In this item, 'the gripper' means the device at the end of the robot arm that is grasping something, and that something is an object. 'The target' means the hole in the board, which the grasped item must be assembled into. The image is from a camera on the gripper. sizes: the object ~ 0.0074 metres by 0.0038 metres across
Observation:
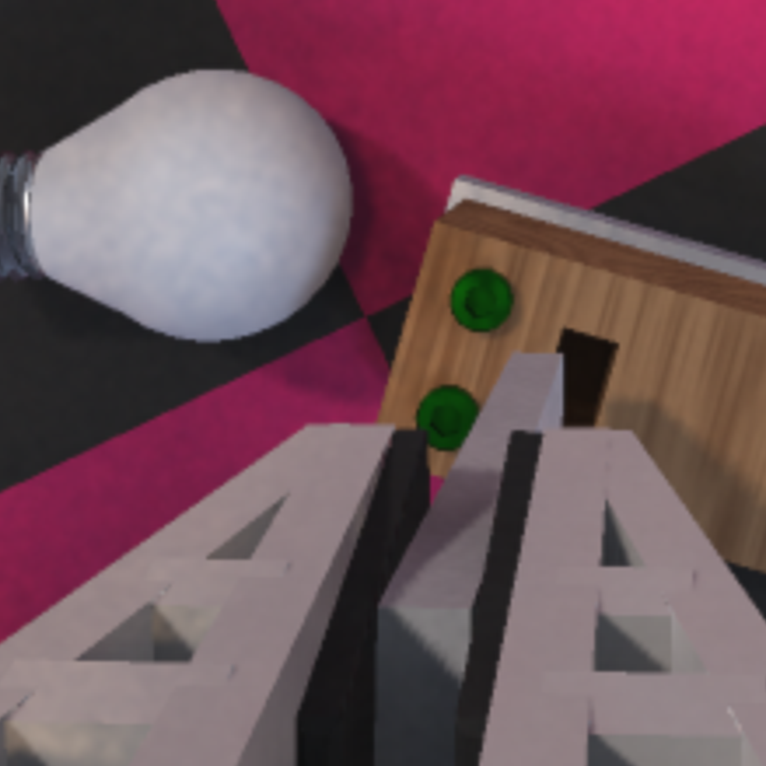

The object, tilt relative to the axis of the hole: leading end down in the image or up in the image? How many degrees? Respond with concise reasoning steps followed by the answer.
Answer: Leading end at (537, 402)
50 mm back along its center line: (439, 655)
If it were straight, that would be at (456, 654)
The difference has a component of 1.1 px down in the image
At about 23.36 px/mm, that's 1.1 / 23.36 = 0.0 mm
Its back end leans asin(0.0 / 50) = 0° that way
=> 0°
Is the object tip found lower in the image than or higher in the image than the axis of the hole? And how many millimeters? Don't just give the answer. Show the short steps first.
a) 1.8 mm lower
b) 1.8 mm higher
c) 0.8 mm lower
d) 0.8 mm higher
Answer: Leading end at (537, 402), hole at (577, 384)
Gap along the axis ≈ 9.9 mm
Pushed straight in, it lands at (545, 375)
Its miss has a component of 9.4 px up in the image
Scale that way ≈ 12.41 px/mm
Offset = 9.4 / 12.41 = 0.8 mm
=> d
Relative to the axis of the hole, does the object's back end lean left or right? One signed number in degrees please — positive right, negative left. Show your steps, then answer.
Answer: Leading end at (537, 402)
50 mm back along its center line: (439, 655)
If it were straight, that would be at (456, 654)
The difference has a component of 17.5 px left
At about 23.05 px/mm, that's 17.5 / 23.05 = 0.8 mm
Its back end leans asin(0.8 / 50) = 1° that way, so its leading end points right
=> -1
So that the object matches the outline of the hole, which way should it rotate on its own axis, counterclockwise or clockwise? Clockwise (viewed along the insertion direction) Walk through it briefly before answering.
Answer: Across its leading end, its midline runs from (511, 401) to (562, 402)
Matched to the hole, that would run from (512, 394) to (561, 409)
So it's rolled about 15° counterclockwise
=> Clockwise
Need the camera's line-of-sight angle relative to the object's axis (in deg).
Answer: 13°
